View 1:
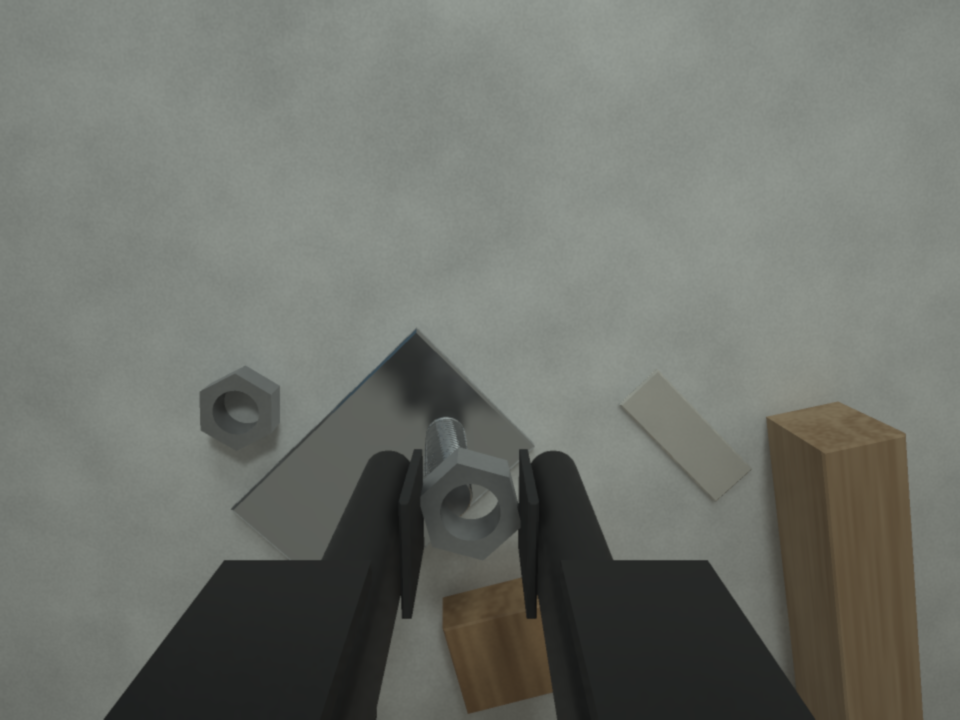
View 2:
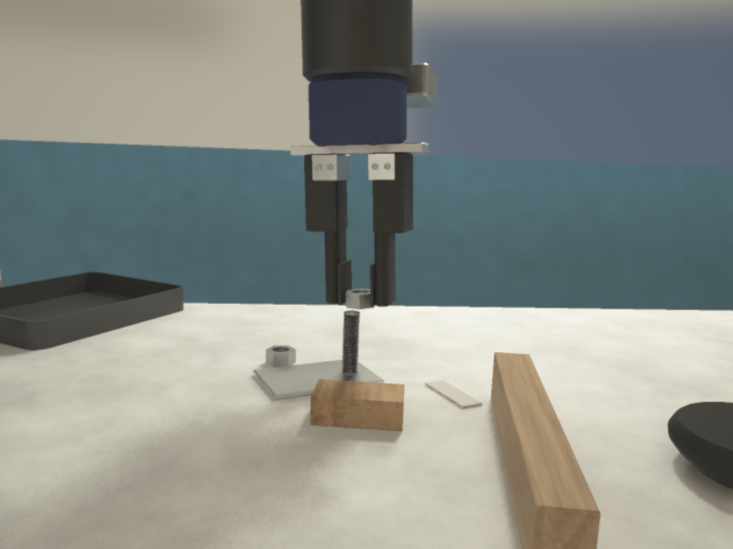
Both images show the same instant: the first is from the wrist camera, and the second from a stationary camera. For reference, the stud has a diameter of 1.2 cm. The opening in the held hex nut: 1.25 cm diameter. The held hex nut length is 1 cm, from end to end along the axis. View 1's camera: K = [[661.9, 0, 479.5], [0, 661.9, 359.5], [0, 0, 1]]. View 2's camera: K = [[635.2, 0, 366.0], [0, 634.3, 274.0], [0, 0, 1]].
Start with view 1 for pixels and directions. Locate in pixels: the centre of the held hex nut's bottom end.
[471, 492]
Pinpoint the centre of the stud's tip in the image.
[446, 497]
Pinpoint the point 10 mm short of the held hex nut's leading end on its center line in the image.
[470, 512]
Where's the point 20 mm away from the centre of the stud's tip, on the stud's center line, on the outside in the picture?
[447, 539]
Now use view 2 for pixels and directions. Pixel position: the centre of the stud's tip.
[351, 312]
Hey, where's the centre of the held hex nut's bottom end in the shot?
[360, 306]
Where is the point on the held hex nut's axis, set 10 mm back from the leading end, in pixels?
[360, 291]
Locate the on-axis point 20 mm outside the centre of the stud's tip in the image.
[352, 283]
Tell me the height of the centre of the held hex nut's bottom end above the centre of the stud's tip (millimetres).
4 mm
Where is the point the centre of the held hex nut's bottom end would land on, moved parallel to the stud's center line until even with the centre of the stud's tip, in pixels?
[360, 312]
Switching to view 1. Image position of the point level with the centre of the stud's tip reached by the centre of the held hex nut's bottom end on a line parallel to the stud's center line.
[470, 485]
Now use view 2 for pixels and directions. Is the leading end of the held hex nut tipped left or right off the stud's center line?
right
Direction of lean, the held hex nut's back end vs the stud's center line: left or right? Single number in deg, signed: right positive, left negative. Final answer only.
-2.8
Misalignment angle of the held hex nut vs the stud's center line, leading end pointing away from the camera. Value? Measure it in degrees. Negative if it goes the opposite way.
-1.6
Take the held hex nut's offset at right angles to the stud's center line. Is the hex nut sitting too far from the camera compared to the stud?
Yes
